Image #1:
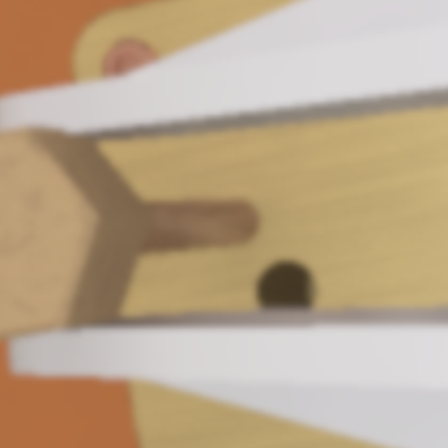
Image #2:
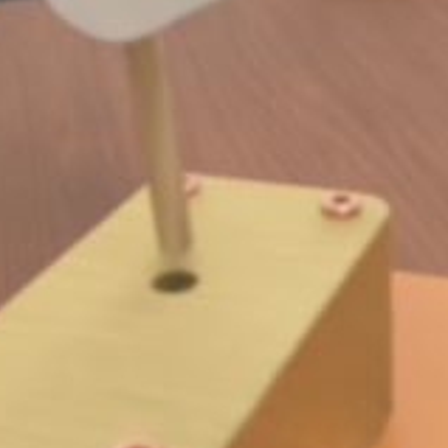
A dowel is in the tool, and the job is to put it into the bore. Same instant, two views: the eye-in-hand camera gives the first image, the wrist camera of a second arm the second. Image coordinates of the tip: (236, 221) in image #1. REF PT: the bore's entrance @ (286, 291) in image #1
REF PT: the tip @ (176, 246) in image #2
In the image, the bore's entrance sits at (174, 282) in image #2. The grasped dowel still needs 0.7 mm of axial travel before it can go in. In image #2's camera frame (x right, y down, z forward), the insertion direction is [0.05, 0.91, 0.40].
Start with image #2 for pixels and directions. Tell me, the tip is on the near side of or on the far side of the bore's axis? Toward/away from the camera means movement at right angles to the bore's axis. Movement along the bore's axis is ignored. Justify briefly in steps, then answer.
Image #2: tip at (176, 246), bore at (174, 282)
Image #1: tip at (236, 221), bore at (286, 291)
Let g be the gap along the axis, d the offset away from image #2's camera, and s the offset to the right in image #2
s ≈ 0.5 mm
In image #2 it looks 4.0 mm out along the axis: 0.88 g + 0.48 d = 4.0
In image #1 it looks -5.9 mm across the axis (down is positive): -0.79 d - 0.61 s = -5.9
Solving: g = 0.7 mm, d = 7.1 mm
=> Far side

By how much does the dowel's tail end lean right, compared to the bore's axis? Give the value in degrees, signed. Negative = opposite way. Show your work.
Tip at (176, 246)
20 mm back along its center line: (148, 77)
If it were straight, that would be at (160, 75)
The difference has a component of 11.5 px left
At about 9.66 px/mm, that's 11.5 / 9.66 = 1.2 mm
Its tail end leans asin(1.2 / 20) = 3° that way, so its tip points right
=> -3
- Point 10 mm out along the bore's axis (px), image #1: (257, 291)
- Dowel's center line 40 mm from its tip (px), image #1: (64, 233)
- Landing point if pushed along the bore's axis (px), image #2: (176, 251)
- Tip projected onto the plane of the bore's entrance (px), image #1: (238, 221)

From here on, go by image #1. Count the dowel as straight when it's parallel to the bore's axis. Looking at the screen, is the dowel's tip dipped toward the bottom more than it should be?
No

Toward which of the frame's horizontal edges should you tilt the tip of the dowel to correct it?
Toward the bottom edge
